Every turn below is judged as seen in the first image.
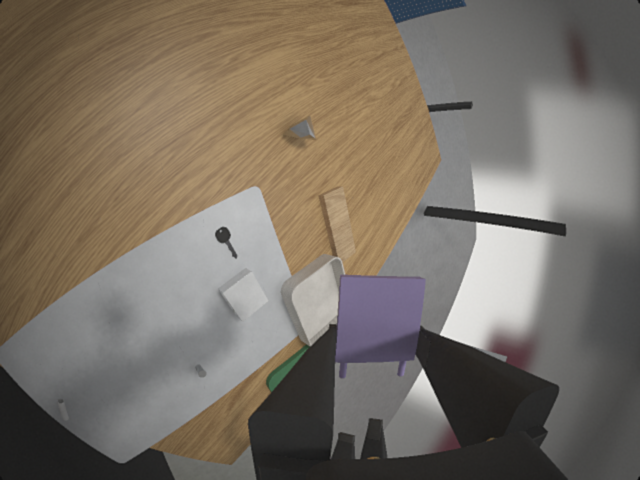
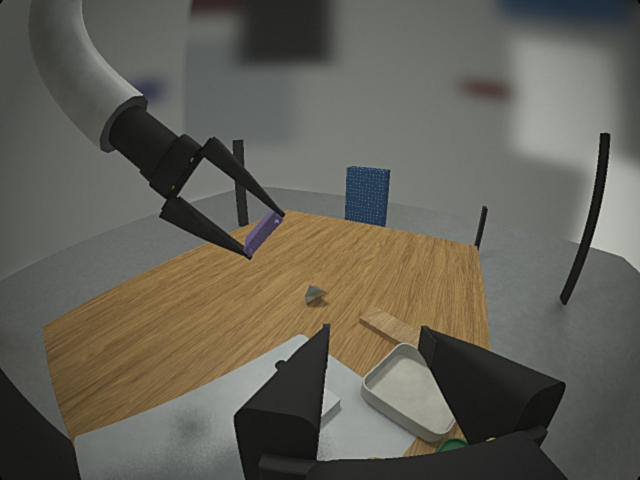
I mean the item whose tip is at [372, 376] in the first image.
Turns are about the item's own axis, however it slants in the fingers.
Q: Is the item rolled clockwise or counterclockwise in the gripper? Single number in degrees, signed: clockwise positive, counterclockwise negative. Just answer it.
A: -4
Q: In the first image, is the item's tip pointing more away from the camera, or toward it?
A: away
